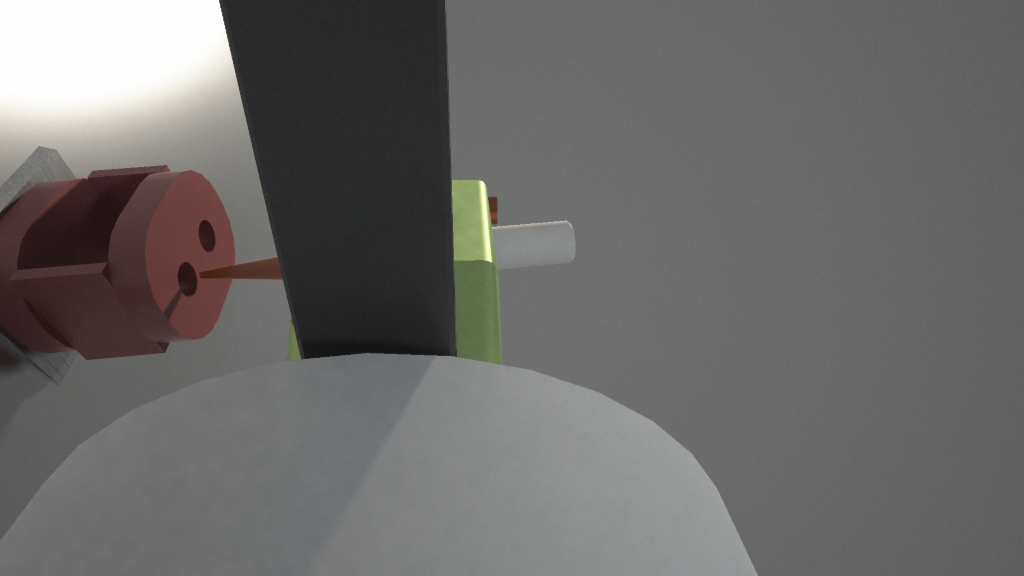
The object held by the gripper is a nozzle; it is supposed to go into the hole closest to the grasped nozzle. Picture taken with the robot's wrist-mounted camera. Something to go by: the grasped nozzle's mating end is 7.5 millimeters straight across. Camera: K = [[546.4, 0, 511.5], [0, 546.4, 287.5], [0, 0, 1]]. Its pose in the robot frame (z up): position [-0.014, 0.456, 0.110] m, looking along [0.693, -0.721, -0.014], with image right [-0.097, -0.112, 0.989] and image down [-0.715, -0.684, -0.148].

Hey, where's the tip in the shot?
(200, 275)

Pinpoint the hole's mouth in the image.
(187, 279)

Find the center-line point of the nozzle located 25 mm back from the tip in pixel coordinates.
(308, 265)

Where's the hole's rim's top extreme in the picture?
(185, 262)

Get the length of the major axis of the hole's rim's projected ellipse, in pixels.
36

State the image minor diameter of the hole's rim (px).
19

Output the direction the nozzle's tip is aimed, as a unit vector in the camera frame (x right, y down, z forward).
[-0.99, 0.09, -0.06]

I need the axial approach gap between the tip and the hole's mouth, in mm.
3

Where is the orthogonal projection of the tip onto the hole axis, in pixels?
(199, 278)

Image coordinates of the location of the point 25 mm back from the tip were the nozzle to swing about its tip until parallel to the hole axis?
(308, 265)

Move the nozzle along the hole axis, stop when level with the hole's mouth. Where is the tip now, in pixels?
(189, 276)

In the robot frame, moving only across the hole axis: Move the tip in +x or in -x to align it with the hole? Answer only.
-x

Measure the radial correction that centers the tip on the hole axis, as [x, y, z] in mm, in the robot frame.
[-1.3, 0.1, 0.0]

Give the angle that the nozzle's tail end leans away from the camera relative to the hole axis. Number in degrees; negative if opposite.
1

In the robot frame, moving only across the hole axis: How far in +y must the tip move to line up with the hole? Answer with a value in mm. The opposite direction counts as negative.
0

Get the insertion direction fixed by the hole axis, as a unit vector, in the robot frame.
[0.00, 0.08, -1.00]

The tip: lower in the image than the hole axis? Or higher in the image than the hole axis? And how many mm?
1 mm higher

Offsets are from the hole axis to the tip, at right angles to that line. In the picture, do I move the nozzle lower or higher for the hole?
Move it lower in the picture.

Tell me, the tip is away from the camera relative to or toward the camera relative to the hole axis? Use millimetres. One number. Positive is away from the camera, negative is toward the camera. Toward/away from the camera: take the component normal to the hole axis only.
1

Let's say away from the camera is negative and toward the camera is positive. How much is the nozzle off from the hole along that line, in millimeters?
-1 mm

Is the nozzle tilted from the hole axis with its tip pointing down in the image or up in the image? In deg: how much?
0 degrees
